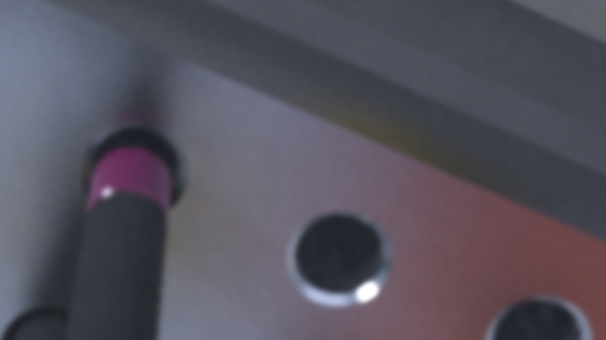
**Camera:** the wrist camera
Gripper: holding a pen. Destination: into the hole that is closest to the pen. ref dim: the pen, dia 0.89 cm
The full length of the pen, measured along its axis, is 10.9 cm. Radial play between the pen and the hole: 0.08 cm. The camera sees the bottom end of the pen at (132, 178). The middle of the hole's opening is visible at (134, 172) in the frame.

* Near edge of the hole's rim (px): (140, 130)
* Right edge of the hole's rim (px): (180, 178)
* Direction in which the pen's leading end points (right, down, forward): [0.08, -0.51, 0.86]
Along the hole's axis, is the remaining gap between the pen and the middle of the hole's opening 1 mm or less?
Yes
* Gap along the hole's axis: 0.5 mm
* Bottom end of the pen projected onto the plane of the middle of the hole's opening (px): (132, 176)
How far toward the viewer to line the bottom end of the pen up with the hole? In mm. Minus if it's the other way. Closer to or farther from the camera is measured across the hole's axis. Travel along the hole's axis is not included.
+0.6
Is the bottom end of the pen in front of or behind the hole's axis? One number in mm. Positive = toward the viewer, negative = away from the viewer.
-0.6
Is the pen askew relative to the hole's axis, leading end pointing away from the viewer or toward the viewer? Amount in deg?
5 deg toward
